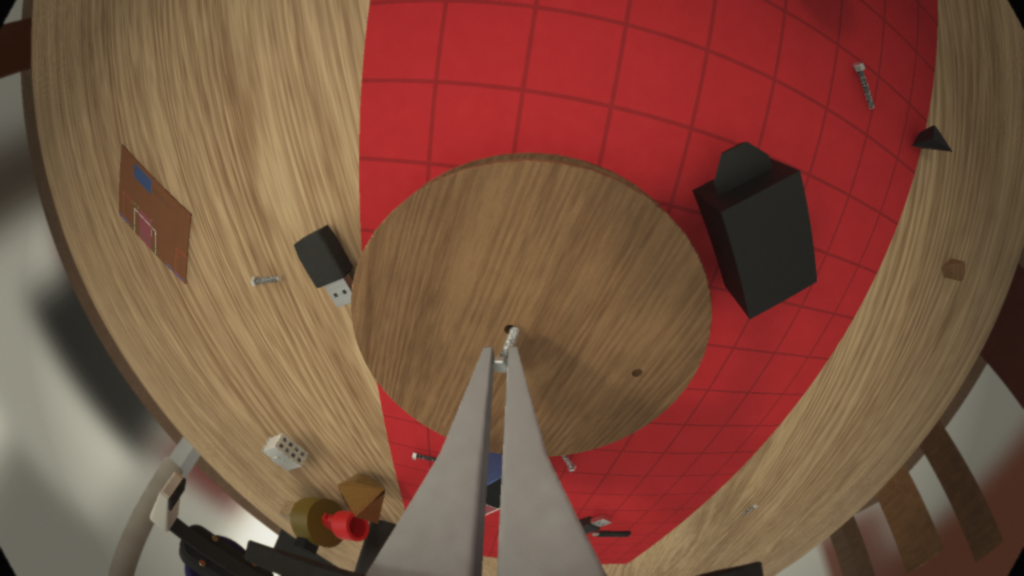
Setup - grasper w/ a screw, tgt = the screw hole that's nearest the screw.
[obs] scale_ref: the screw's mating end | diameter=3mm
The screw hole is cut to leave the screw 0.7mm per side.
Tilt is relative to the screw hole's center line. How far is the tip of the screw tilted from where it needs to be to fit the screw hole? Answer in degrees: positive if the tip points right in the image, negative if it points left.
+9.2°

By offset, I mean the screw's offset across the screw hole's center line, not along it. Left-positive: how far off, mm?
-1.6 mm

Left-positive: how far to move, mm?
1.6 mm

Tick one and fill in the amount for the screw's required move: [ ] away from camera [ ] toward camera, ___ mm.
Away from camera, 1.9 mm

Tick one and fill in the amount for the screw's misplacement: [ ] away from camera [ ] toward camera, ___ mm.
Toward camera, 1.9 mm
